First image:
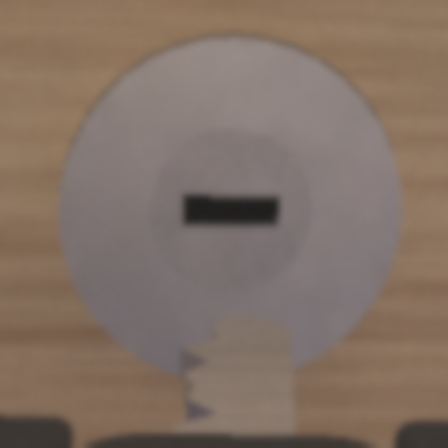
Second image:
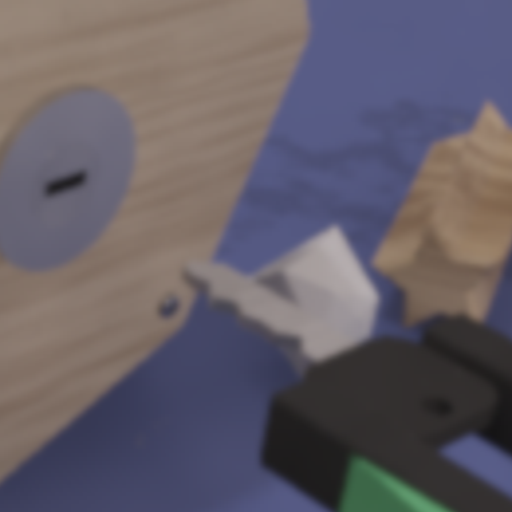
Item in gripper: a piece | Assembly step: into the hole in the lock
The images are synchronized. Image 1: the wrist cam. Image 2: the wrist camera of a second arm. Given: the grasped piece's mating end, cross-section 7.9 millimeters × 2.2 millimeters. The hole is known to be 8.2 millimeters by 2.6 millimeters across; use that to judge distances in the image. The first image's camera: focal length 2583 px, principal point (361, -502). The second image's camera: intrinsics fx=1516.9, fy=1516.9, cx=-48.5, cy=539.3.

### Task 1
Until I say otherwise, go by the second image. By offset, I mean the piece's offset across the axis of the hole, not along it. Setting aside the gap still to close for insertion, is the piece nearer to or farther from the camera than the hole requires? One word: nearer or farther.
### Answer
farther
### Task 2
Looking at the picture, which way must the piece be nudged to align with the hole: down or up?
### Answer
Up
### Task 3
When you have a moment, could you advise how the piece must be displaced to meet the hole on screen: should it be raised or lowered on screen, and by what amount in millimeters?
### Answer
Raised, 1.7 mm
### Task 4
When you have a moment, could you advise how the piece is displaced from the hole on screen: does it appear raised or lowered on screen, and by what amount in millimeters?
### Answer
Lowered, 1.7 mm
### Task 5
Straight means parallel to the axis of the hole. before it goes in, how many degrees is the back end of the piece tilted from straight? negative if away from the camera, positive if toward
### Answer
+2°
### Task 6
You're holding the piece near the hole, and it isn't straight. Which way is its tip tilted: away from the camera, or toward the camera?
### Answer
away
